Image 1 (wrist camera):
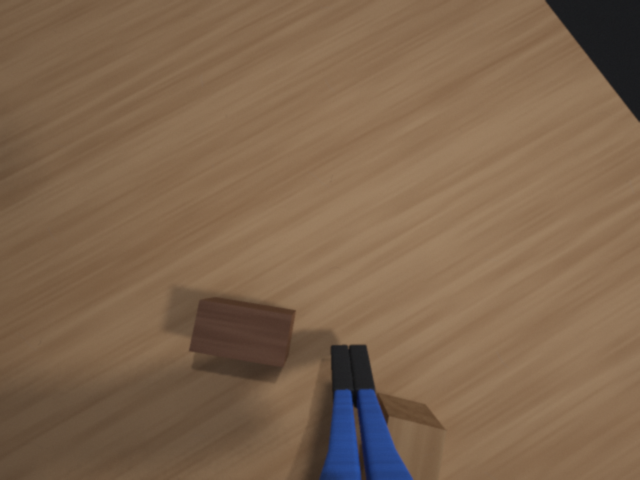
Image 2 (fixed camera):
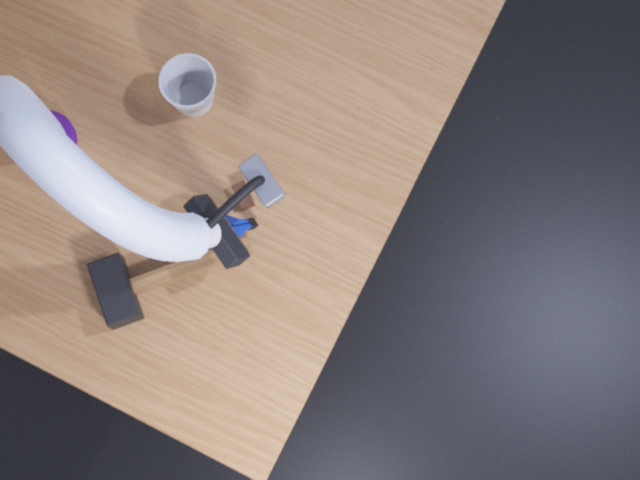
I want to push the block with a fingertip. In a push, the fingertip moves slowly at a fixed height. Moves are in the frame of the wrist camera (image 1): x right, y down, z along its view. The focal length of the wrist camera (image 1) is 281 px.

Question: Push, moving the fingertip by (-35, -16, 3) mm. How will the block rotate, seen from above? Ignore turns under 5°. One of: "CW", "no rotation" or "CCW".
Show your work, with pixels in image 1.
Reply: The push goes from (348, 353) to (267, 314).
In image 1, it goes mostly left.
The center of mass is at (246, 329).
The push's line passes above the center of mass.
Pushing left, above the center of mass, turns it counterclockwise.
Answer: CCW
